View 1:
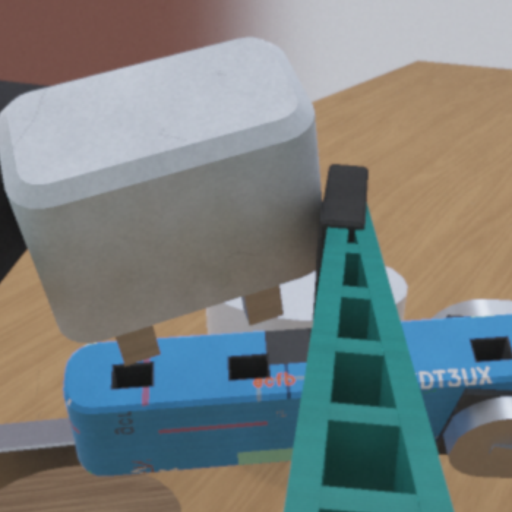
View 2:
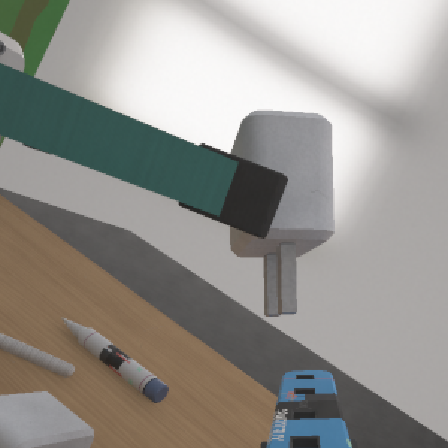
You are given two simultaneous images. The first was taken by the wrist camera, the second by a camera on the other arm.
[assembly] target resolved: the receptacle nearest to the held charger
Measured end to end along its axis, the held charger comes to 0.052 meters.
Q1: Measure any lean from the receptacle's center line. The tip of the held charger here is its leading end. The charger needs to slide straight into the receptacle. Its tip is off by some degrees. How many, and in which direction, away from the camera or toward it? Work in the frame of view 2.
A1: 5 degrees, toward the camera.
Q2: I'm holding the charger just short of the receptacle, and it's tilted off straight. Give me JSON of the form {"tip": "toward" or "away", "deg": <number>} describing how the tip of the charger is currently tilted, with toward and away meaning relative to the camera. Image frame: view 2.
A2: {"tip": "toward", "deg": 5}
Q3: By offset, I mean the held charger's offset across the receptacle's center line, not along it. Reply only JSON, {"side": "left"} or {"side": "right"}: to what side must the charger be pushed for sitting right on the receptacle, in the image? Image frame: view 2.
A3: {"side": "right"}
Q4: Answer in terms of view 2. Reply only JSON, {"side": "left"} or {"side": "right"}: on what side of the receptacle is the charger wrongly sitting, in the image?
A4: {"side": "left"}
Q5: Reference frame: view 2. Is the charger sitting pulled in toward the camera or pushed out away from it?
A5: Pulled in toward the camera, 2.9 mm.
